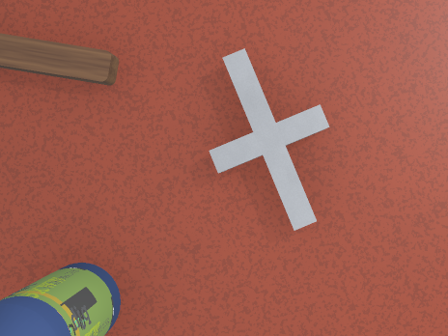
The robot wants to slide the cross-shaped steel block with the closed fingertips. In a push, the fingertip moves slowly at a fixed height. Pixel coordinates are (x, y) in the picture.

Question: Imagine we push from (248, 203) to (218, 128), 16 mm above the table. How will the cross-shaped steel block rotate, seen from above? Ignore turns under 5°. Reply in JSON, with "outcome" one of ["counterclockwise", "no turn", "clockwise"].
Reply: {"outcome": "clockwise"}
